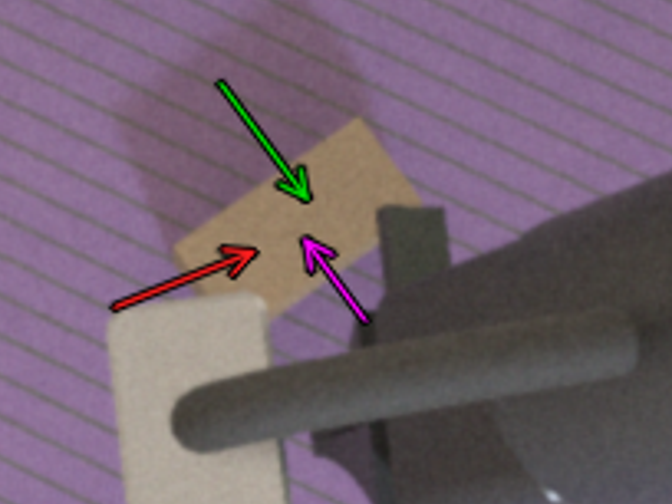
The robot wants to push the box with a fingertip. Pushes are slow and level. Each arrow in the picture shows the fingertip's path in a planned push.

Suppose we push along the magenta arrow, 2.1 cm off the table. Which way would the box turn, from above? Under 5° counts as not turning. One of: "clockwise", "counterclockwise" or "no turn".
no turn
